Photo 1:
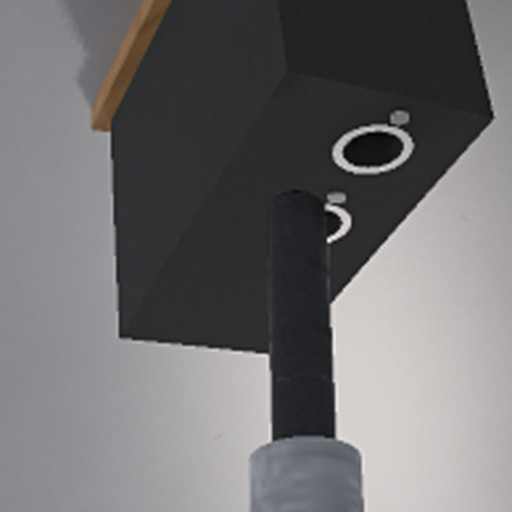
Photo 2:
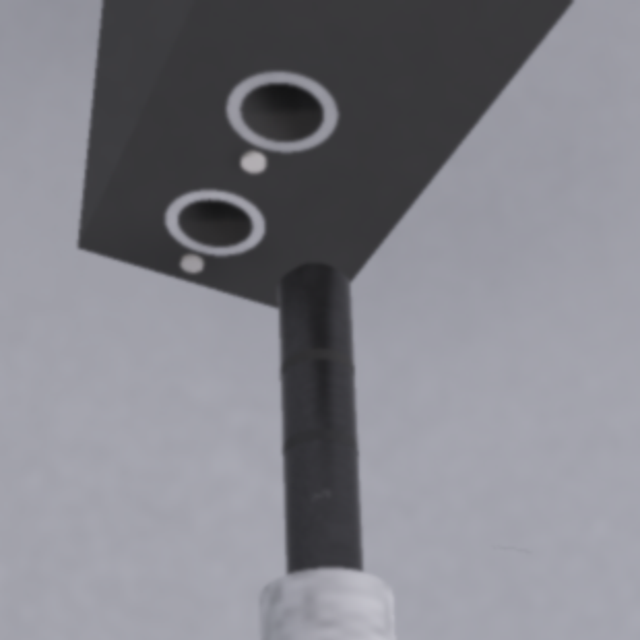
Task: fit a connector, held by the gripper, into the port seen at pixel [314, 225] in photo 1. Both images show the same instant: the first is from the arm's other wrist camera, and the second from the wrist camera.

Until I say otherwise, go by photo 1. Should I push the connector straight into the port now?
No. Swing the connector's tail end 4° to the right, pivoting on its tip. Shift the connector 1.7 mm to the right and 13.4 mm away from the viewer. Then guide it straight in.
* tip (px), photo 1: [295, 202]
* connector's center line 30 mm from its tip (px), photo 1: [305, 459]
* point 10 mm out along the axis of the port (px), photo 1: [323, 296]
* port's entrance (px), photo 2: [282, 112]
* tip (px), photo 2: [314, 278]
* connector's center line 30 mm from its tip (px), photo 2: [325, 597]
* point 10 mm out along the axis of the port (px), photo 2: [276, 220]
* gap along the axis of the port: 5.7 mm
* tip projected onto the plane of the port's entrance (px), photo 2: [316, 222]
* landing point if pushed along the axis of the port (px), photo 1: [290, 159]
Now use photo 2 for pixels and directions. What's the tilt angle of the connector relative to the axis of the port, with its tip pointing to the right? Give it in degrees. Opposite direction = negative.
-4
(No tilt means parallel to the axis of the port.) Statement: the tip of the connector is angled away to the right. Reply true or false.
false
